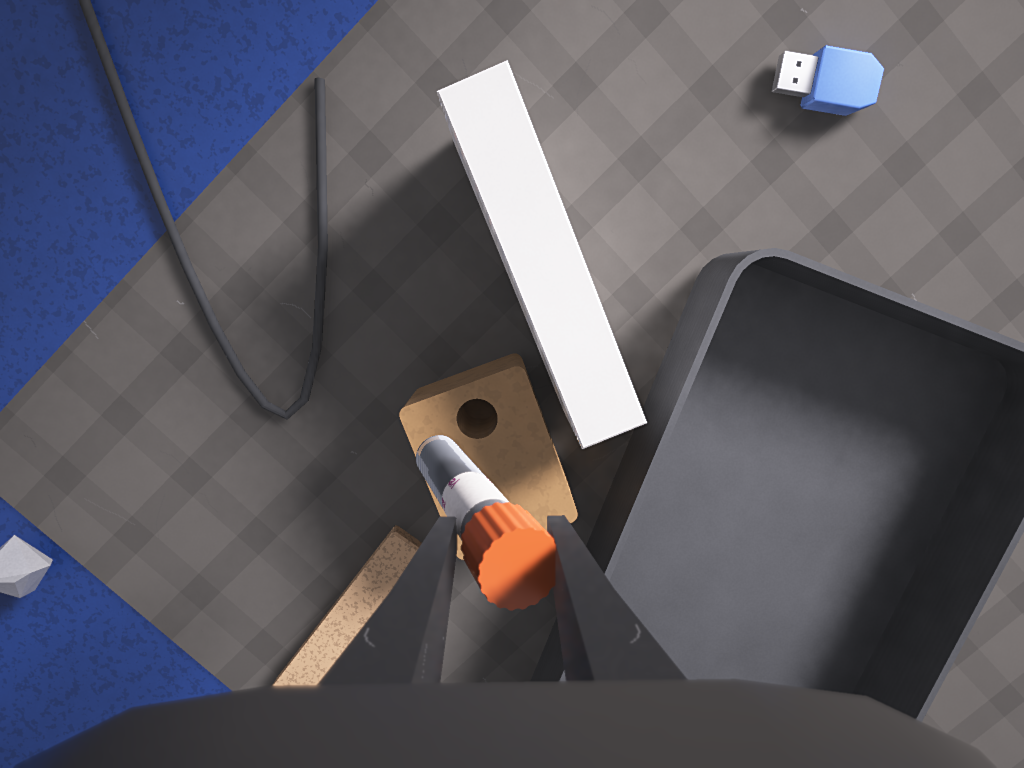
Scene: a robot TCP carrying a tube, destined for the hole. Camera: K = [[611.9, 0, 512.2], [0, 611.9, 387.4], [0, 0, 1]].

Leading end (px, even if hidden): (436,455)
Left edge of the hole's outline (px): (456,418)
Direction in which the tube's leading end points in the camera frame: [-0.32, -0.18, 0.93]

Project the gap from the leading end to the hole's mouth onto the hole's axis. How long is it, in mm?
Unclear from nearly end-on: about 22 to 43 mm. A look from the side would help.
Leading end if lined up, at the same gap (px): (471,451)
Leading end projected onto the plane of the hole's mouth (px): (449,421)

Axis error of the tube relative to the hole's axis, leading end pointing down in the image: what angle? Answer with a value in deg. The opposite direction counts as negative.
-1

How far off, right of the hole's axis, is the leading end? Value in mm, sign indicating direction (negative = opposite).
-9.0

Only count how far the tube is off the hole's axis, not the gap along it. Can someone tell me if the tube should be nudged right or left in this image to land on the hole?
It should be nudged right.

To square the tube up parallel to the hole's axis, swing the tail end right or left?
Left

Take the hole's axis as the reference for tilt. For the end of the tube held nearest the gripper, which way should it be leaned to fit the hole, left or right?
left

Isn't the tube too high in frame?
No
